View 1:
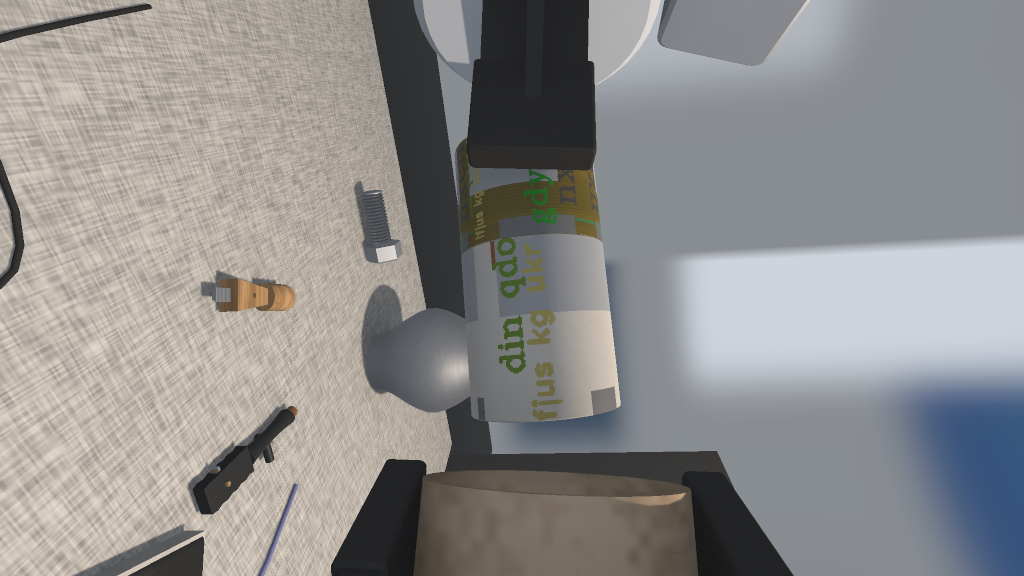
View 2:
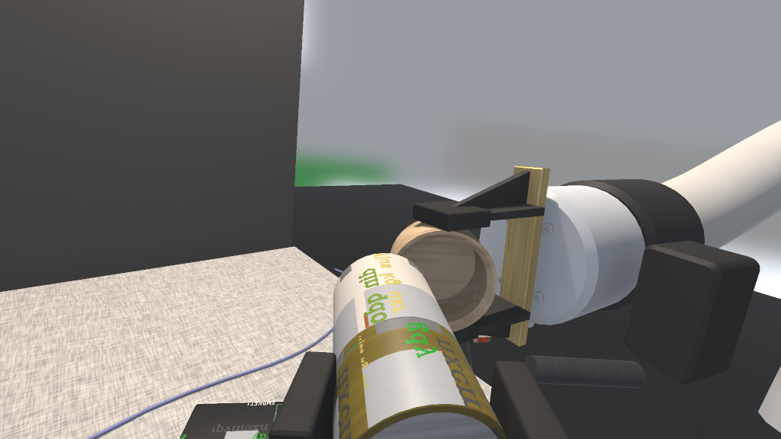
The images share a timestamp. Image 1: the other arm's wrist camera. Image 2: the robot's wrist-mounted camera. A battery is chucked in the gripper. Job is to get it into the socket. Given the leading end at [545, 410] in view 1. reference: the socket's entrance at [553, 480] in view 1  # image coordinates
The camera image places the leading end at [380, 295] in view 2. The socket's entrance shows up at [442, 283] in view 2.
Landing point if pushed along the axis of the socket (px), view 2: [382, 281]
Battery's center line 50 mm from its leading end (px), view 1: [526, 196]
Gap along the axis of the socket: 1.25 cm
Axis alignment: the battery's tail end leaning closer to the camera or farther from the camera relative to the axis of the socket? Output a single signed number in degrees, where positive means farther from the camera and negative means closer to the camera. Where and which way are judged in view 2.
8
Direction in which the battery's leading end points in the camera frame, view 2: [-0.16, -0.32, 0.93]
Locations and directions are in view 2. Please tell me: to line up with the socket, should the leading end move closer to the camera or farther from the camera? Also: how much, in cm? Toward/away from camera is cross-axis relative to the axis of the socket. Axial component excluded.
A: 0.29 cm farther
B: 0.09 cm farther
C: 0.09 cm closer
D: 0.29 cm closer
A
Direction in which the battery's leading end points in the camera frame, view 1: [0.08, 0.99, -0.14]
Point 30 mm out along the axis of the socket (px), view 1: [554, 305]
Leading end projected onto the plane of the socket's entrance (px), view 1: [544, 470]
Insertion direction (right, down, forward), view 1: [-0.04, 0.94, -0.33]
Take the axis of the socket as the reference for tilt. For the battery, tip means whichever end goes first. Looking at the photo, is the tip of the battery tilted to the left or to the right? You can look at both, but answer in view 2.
To the left.
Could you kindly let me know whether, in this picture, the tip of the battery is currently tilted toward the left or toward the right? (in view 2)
The tip is tilted toward the left.
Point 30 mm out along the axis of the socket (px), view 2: [454, 323]
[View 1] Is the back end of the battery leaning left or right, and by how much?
Left, 6°
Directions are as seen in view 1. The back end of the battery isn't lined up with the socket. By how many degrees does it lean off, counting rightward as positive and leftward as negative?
-6°
